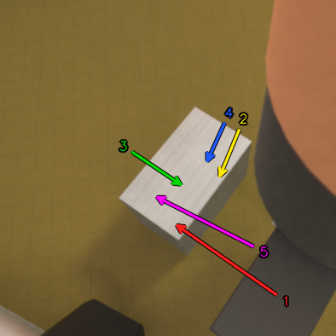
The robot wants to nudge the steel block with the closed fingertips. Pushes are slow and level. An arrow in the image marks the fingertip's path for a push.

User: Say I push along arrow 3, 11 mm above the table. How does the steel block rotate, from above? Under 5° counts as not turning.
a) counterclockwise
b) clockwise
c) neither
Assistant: c
